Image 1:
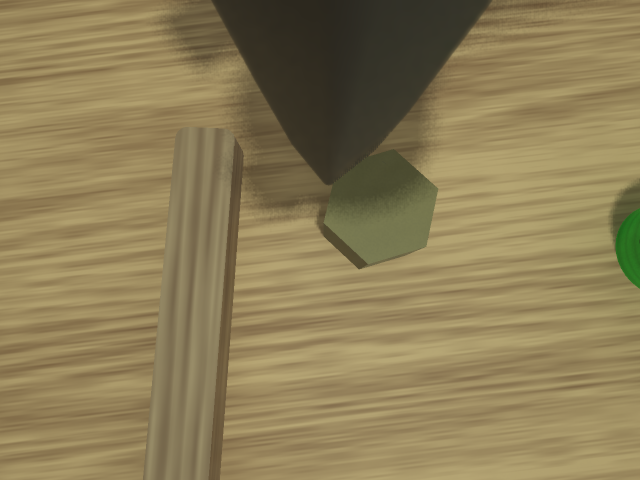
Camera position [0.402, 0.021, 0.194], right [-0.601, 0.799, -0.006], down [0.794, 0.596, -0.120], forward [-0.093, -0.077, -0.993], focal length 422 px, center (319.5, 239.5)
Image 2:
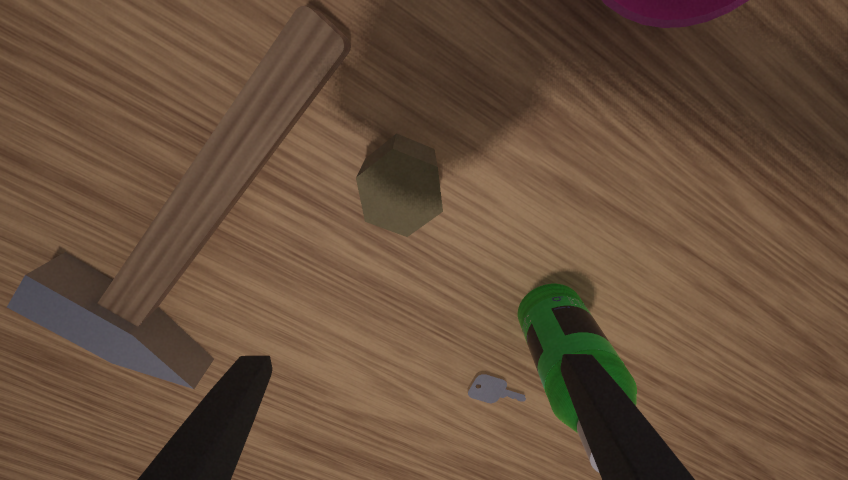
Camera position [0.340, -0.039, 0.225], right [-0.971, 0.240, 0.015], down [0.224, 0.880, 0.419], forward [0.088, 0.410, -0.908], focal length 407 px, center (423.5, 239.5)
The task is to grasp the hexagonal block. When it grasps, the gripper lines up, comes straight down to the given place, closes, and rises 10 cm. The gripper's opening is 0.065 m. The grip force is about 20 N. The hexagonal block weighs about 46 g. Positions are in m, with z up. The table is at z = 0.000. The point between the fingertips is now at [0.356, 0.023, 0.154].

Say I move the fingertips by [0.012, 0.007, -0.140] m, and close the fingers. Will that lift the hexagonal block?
Yes
